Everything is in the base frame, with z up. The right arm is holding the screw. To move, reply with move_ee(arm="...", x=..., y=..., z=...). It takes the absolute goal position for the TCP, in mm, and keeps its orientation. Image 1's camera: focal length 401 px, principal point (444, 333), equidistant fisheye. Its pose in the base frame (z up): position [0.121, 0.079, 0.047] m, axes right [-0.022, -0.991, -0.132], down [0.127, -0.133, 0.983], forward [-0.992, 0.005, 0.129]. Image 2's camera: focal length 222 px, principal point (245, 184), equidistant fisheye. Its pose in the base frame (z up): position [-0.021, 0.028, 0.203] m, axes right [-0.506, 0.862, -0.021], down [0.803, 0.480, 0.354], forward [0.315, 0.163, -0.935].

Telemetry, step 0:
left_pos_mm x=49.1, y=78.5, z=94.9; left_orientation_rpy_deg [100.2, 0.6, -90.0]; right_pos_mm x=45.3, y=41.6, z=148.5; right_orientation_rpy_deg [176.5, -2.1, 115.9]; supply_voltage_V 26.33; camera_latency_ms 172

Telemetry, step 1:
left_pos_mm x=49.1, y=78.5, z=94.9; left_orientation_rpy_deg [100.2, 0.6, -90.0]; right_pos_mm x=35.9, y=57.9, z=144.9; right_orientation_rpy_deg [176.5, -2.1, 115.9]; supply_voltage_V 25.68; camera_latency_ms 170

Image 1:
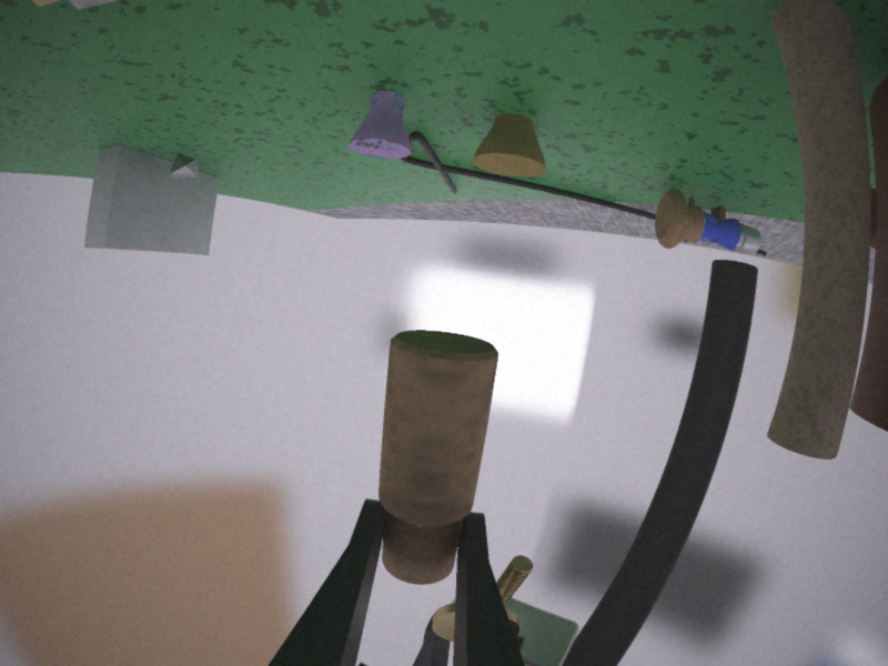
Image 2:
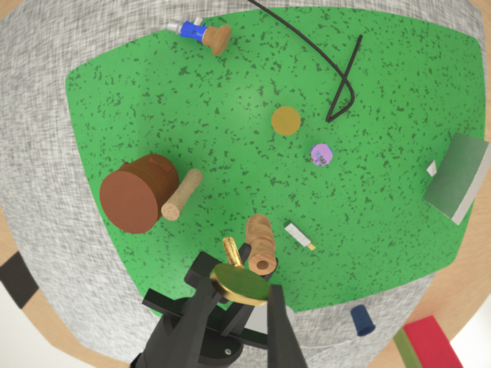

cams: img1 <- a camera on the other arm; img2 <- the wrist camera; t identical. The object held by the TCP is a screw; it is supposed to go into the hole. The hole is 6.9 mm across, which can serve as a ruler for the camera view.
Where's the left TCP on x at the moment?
49.1
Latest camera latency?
170 ms
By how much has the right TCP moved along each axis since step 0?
x=-9.4, y=16.3, z=-3.6
